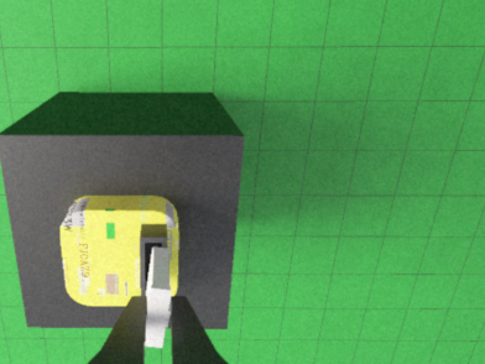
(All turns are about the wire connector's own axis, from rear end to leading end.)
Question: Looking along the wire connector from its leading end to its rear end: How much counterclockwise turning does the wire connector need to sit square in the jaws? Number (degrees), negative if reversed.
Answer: -6.9

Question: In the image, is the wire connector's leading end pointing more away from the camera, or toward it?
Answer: away

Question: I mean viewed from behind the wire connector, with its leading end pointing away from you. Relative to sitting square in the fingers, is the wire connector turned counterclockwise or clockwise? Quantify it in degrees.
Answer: clockwise, 6.9°
